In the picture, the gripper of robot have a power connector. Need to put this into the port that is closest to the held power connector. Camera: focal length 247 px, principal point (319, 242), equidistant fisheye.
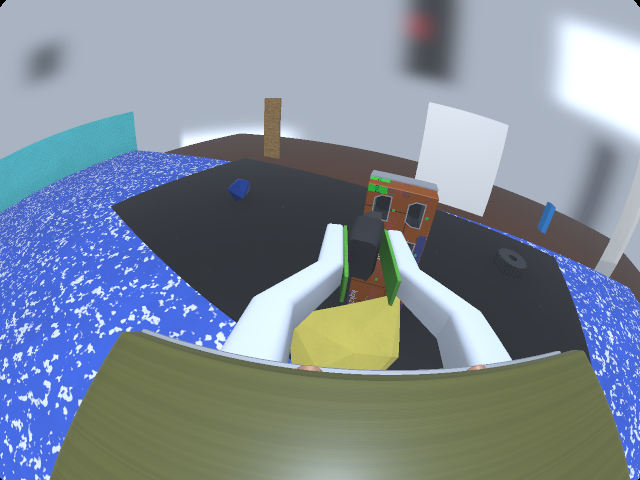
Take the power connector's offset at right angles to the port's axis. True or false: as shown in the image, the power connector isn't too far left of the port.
False
